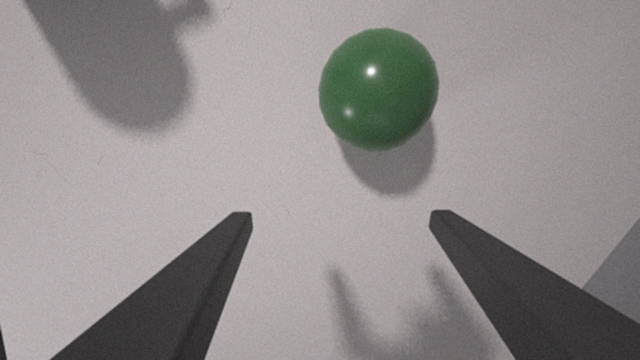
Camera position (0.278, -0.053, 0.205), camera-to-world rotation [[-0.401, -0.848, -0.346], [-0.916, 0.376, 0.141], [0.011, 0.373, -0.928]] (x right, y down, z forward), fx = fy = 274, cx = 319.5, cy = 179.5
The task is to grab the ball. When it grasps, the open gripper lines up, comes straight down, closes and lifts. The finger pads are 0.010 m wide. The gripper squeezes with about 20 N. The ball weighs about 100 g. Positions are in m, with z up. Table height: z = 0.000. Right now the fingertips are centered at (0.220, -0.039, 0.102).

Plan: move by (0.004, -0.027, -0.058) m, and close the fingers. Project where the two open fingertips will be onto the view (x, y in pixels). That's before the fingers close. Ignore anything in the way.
(310, 150) and (435, 149)

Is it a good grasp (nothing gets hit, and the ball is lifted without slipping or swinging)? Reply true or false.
false

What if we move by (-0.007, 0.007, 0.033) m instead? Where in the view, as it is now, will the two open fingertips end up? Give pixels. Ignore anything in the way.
(221, 297) and (451, 295)

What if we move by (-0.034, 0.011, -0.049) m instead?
(279, 230) and (397, 229)

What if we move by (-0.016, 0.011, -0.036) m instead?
(263, 216) and (395, 215)

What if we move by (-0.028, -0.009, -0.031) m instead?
(303, 226) and (437, 225)

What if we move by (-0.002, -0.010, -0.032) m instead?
(284, 186) and (426, 185)

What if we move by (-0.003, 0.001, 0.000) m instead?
(254, 226) and (430, 225)

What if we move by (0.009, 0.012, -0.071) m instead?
(254, 162) and (368, 161)

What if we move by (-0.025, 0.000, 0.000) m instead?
(278, 264) and (443, 262)
